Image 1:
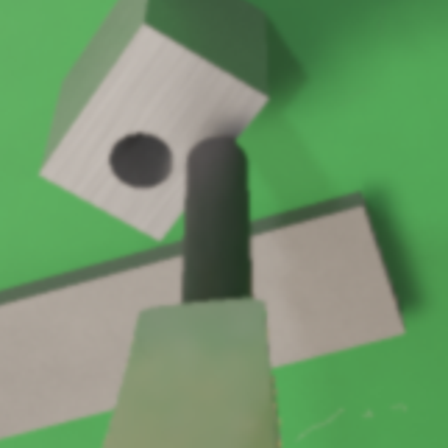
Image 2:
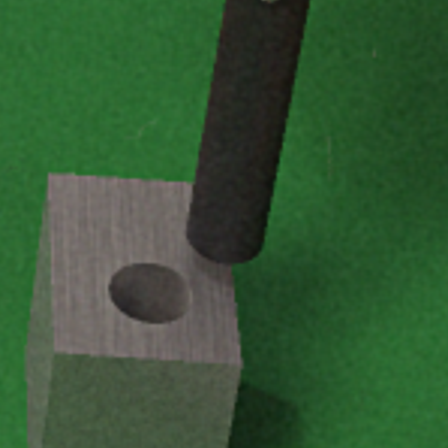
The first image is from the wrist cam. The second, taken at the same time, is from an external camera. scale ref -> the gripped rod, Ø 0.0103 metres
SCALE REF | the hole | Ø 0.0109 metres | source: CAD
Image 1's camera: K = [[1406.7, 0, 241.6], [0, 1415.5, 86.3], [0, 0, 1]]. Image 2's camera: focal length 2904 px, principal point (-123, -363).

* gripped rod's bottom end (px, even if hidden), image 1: (217, 162)
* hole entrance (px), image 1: (141, 161)
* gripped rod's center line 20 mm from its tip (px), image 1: (217, 229)
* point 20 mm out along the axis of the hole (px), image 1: (133, 228)
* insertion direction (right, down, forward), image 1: [0.00, -0.46, 0.89]
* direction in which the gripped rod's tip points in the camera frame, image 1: [-0.02, -0.46, 0.89]
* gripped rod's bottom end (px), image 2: (223, 240)
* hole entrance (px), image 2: (150, 292)
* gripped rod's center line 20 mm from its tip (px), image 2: (245, 122)
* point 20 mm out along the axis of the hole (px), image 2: (168, 175)
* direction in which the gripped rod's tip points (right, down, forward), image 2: [-0.08, 0.85, 0.51]
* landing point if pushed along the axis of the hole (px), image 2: (221, 253)
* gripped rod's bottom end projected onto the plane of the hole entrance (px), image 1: (217, 154)
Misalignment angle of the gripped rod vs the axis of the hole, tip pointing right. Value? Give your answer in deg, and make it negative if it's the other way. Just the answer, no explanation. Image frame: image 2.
-0.5
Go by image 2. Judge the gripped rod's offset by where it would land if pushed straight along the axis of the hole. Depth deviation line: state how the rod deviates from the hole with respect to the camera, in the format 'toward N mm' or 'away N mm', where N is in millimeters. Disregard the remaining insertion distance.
away 9.6 mm
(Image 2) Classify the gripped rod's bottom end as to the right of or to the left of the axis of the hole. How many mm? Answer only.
right, 8.2 mm
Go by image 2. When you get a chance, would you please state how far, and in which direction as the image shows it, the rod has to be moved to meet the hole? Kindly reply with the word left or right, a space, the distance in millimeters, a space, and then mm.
left 8.2 mm
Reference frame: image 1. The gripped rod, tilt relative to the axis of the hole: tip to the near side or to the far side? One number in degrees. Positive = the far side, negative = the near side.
0.3
